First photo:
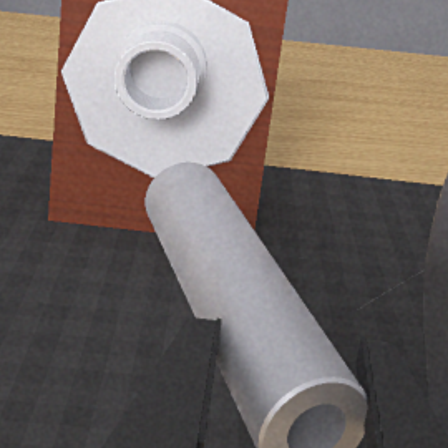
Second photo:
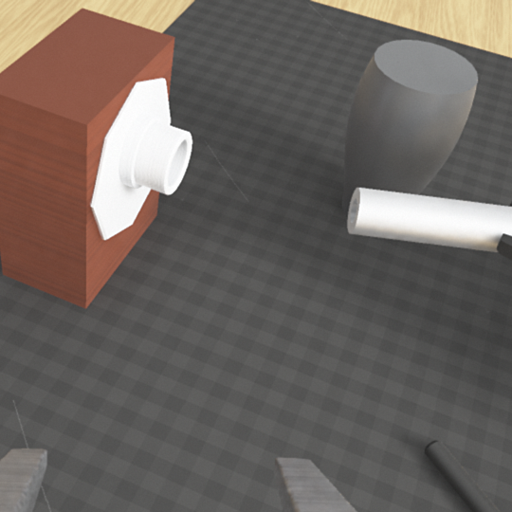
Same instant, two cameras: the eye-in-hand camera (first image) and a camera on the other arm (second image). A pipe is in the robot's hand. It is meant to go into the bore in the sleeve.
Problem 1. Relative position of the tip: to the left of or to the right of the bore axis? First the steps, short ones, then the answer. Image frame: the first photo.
Tip at (183, 197), bore at (155, 81)
Gap along the axis ≈ 70.5 mm
Pushed straight in, it lands at (203, 101)
Its miss has a component of 51.4 px to the right
Scale that way ≈ 3.21 px/mm
Offset = 51.4 / 3.21 = 16.0 mm
=> Right
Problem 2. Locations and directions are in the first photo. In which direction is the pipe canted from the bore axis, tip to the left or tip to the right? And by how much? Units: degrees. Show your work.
Tip at (183, 197)
50 mm back along its center line: (252, 317)
If it were straight, that would be at (159, 318)
The difference has a component of 89.3 px to the right
At about 5.52 px/mm, that's 89.3 / 5.52 = 16.2 mm
Its tail end leans asin(16.2 / 50) = 19° that way, so its tip points to the left
=> Left, 19°
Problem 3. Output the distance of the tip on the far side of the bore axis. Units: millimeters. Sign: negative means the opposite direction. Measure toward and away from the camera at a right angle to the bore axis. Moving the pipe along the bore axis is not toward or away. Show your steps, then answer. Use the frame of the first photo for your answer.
The first photo: tip at (183, 197), bore at (155, 81)
The second photo: tip at (353, 210), bore at (178, 164)
Let g be the gap along the axis, d the offset away from the first photo's camera, and s the offset to the right in the first photo
s ≈ 16.0 mm
In the first photo it looks 23.0 mm out along the axis: 0.32 g + 0.94 d - 0.09 s = 23.0
In the second photo it looks 72.0 mm out along the axis: 0.96 g + 0.13 d + 0.24 s = 72.0
Solving: g = 70.7 mm, d = 1.9 mm
=> 1.9
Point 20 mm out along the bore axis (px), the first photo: (147, 101)
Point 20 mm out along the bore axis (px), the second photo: (224, 180)
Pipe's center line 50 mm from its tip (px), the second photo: (477, 226)
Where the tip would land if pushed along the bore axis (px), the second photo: (192, 154)
